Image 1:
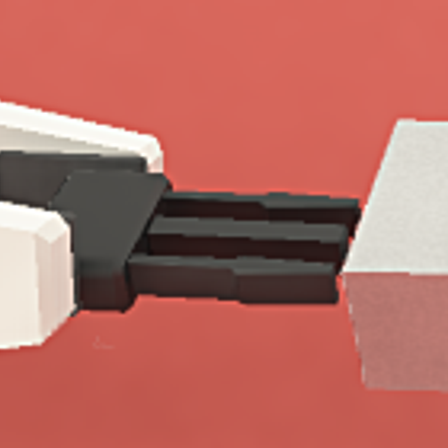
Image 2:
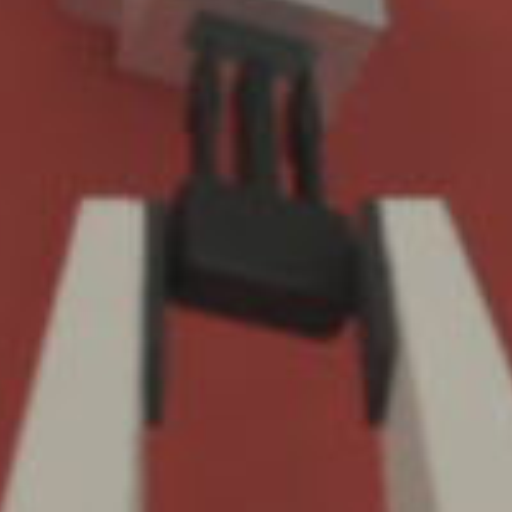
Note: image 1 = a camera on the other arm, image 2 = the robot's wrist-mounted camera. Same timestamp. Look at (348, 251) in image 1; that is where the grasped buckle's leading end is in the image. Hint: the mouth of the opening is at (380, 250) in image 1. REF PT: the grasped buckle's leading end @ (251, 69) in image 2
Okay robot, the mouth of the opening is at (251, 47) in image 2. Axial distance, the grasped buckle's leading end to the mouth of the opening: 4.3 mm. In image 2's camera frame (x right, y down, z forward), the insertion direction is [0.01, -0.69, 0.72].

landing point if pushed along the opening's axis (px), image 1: (380, 251)
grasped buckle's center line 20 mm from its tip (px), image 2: (256, 175)
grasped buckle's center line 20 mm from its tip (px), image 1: (198, 243)
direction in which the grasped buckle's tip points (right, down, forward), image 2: [0.00, -0.66, 0.75]
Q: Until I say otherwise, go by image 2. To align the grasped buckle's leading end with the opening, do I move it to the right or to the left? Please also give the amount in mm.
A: 0.1 mm right
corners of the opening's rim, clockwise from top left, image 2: (196, 7), (324, 46), (303, 85), (177, 48)
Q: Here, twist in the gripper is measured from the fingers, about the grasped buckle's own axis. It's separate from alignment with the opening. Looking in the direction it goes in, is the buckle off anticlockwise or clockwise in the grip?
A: clockwise
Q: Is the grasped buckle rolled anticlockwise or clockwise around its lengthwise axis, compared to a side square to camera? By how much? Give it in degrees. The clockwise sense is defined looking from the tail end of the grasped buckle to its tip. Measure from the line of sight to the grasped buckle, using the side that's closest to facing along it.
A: 24° clockwise
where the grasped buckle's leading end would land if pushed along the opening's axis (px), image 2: (250, 48)
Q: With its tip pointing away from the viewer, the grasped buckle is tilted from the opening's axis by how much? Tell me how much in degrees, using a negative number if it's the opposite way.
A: 2
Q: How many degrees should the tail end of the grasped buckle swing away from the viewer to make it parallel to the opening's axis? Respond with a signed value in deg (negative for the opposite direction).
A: 2
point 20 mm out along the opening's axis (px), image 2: (254, 153)
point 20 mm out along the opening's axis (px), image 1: (231, 247)
